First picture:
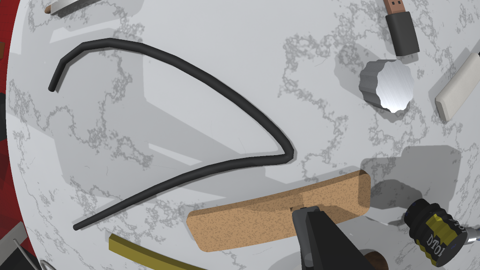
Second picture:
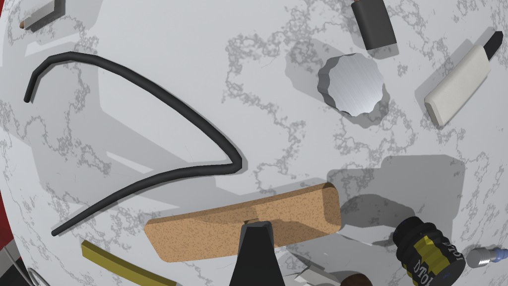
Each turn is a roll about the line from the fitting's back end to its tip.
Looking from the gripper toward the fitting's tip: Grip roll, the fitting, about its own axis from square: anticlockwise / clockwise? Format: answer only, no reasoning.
Anticlockwise

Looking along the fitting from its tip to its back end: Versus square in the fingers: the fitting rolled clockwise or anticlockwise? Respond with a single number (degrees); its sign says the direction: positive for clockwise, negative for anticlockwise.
13
